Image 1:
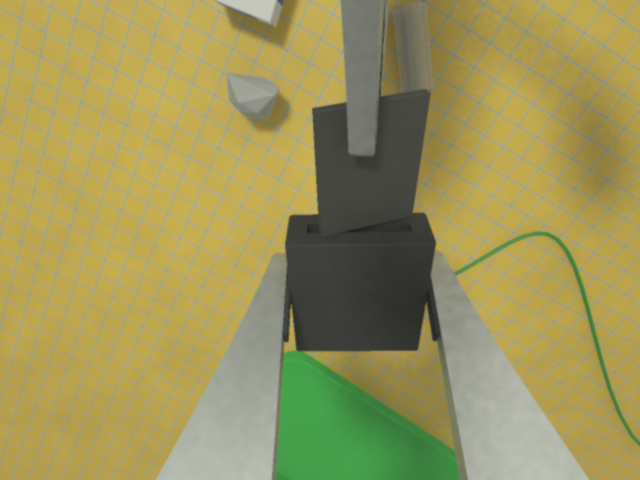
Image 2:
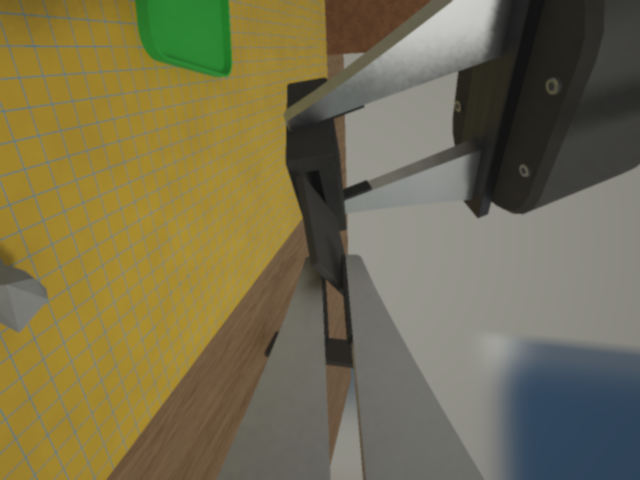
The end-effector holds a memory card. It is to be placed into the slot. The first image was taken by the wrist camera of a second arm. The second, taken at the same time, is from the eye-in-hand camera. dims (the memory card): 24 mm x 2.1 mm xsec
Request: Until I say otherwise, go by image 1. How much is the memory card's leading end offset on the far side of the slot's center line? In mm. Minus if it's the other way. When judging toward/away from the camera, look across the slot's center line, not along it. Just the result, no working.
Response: 0
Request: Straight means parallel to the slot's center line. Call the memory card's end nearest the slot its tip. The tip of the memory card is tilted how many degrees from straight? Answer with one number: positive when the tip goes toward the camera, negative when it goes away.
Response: -6.7°
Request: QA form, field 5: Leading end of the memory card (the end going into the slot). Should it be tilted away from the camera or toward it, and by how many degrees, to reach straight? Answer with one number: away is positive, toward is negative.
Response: -6.7°
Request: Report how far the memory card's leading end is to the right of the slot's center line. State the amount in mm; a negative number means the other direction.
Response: 2
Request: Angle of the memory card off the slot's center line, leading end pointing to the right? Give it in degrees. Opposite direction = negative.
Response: -0.3
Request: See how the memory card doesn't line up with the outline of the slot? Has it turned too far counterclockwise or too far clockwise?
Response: counterclockwise
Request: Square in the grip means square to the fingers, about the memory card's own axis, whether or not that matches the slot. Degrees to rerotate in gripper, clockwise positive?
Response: +26.9°
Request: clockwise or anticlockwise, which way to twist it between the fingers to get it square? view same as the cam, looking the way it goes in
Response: clockwise
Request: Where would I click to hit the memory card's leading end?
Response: (366, 224)
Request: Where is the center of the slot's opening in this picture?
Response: (358, 227)
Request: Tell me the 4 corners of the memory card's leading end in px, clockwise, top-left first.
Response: (318, 231), (408, 211), (412, 216), (321, 237)
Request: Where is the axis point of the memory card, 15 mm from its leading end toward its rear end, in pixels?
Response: (368, 173)
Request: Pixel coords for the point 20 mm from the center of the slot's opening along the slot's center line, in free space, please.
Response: (360, 153)
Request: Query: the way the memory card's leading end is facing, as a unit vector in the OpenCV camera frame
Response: [0.04, 0.73, 0.68]
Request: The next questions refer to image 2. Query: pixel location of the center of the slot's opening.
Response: (319, 199)
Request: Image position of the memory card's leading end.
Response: (317, 198)
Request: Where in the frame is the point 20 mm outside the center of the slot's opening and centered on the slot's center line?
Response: (321, 251)
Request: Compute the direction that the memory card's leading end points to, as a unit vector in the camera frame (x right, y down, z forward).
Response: [-0.15, -0.78, 0.60]
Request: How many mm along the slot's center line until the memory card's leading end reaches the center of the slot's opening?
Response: 1 mm
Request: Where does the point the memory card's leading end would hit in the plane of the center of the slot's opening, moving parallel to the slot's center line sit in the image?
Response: (317, 196)
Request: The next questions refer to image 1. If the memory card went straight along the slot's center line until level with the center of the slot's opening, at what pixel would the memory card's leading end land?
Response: (366, 226)
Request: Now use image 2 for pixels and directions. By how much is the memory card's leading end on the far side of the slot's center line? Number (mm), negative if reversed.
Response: -2
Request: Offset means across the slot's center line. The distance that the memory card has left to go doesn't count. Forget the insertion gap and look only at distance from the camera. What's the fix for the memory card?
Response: Move it away from the camera.
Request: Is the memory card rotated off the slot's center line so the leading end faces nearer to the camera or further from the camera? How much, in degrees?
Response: further, 0.7°
